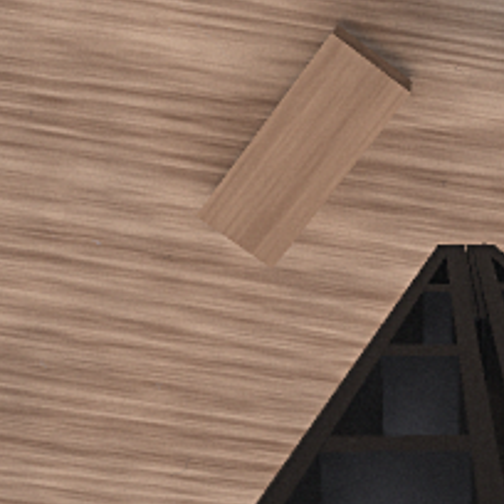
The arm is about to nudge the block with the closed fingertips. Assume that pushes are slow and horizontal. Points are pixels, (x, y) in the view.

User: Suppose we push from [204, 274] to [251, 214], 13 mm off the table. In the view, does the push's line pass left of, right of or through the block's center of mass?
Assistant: Through it

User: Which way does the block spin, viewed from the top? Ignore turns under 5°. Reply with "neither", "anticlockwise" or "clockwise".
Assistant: neither
